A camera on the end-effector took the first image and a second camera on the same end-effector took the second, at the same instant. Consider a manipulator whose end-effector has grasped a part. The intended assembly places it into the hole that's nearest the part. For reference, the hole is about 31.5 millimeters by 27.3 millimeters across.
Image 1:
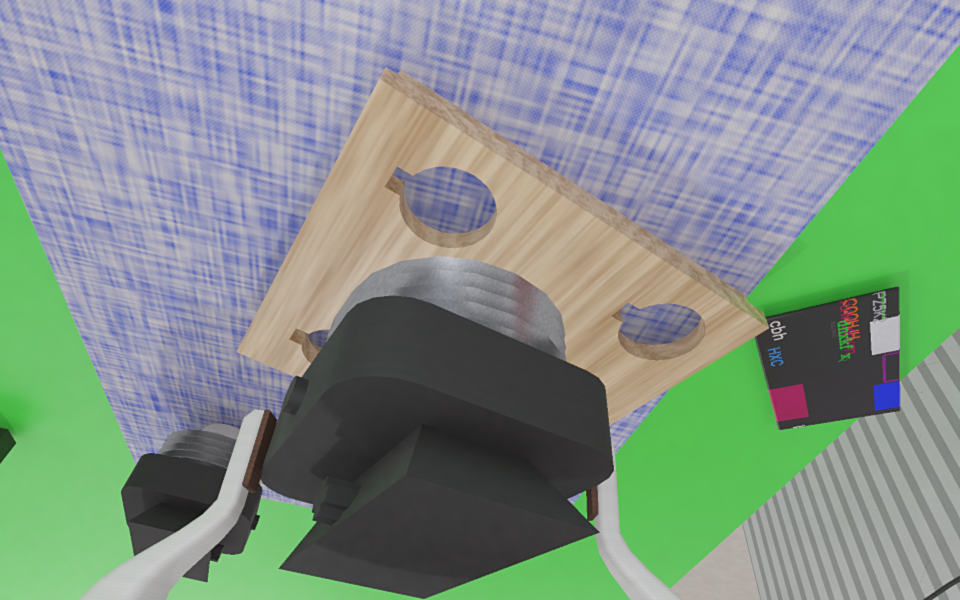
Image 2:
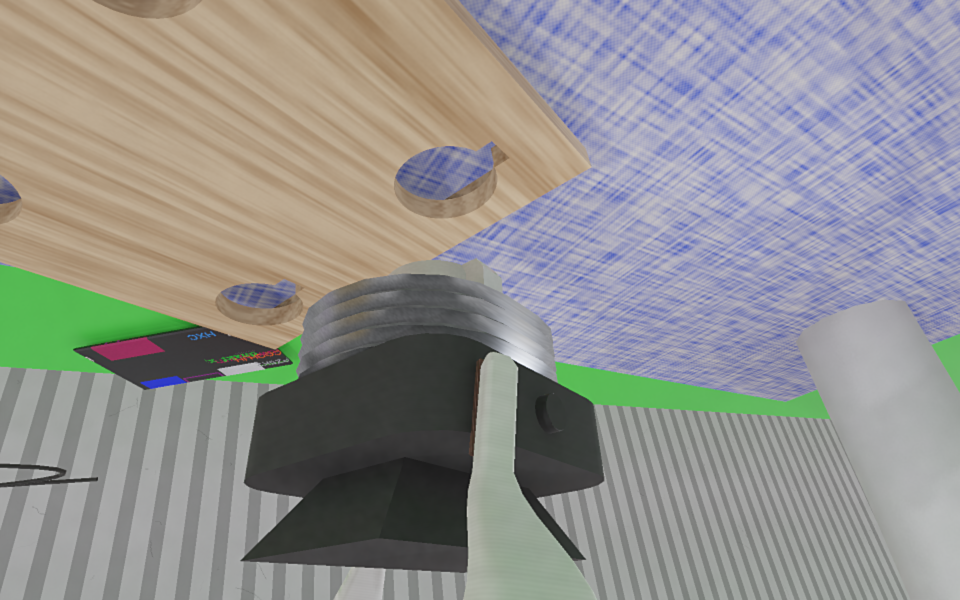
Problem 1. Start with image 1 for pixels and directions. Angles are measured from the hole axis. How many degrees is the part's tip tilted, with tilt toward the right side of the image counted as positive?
-3°
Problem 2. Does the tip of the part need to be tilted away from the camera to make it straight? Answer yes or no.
yes
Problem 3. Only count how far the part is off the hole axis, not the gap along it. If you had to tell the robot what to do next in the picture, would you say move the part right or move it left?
I'd say move it left.
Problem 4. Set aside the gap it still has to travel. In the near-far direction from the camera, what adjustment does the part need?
Move it nearer the camera.
